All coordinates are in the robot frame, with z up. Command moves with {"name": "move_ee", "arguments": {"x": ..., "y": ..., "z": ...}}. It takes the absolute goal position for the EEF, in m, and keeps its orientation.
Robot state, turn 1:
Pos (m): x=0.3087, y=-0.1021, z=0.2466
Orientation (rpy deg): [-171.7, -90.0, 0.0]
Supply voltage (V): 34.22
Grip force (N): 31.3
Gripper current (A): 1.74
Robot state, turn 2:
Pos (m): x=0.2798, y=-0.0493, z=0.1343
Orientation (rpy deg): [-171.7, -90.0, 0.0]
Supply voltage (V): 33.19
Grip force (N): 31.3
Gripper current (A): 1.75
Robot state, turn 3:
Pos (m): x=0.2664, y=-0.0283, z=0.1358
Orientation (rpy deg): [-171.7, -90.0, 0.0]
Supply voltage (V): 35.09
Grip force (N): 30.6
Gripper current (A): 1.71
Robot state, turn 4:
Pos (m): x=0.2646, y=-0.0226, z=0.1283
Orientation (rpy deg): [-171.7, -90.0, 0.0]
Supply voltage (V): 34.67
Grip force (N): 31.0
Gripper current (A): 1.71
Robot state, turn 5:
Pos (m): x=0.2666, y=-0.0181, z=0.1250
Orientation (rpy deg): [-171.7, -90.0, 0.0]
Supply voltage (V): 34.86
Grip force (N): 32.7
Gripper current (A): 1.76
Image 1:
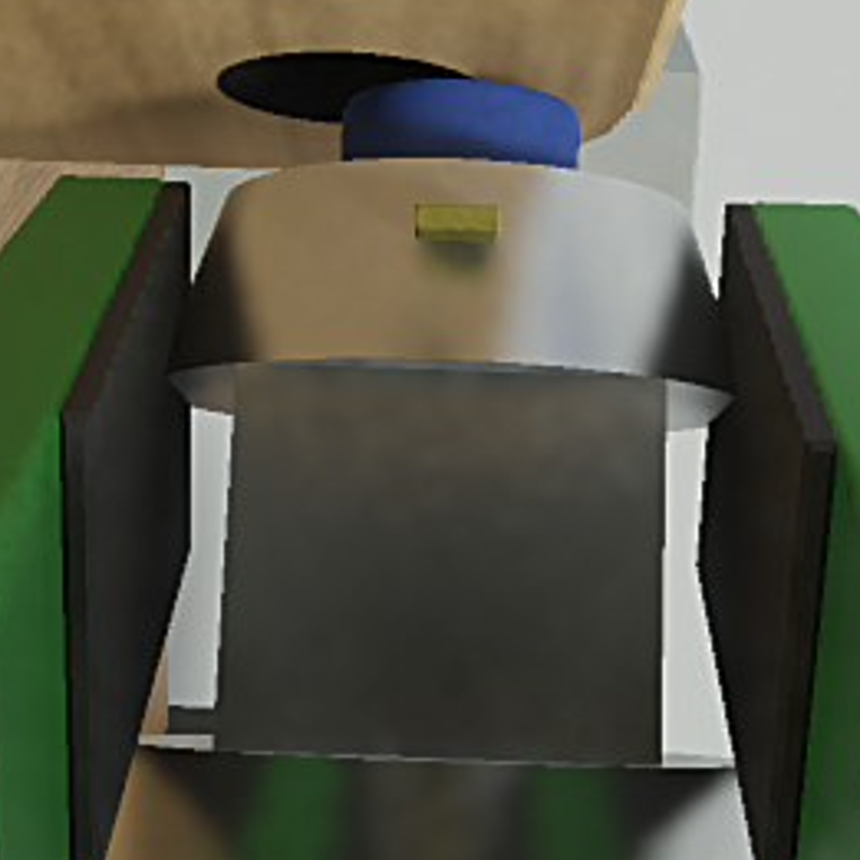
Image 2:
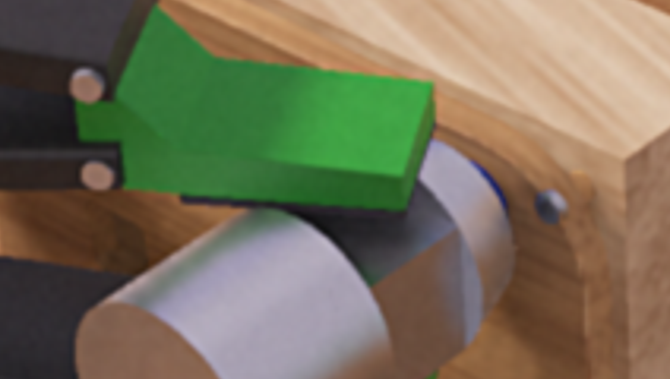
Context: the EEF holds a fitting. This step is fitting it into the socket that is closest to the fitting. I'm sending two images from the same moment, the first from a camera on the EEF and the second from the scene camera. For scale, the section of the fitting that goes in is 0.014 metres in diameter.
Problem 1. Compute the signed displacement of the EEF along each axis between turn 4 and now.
x=0.0020, y=0.0045, z=-0.0033
